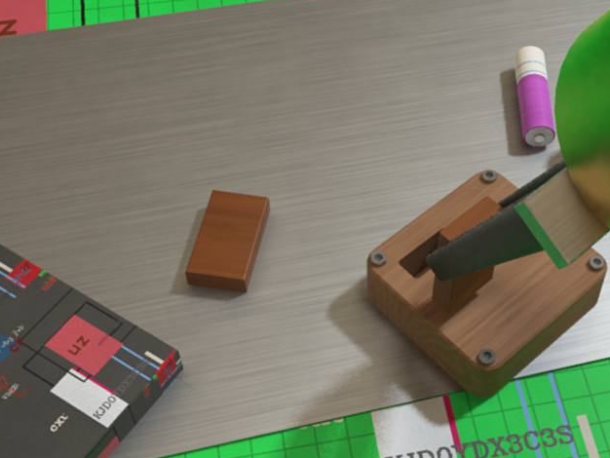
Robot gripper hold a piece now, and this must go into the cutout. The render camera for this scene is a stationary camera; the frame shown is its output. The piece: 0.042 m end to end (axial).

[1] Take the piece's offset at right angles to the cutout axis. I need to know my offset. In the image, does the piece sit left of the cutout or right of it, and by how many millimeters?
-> Right of it, 13.3 mm
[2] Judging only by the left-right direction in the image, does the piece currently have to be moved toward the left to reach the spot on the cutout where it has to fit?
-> Yes
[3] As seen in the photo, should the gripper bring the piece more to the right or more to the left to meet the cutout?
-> It should bring it more to the left.
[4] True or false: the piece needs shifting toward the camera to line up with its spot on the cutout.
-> False
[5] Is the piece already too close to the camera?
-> Yes
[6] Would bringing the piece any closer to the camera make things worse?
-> Yes
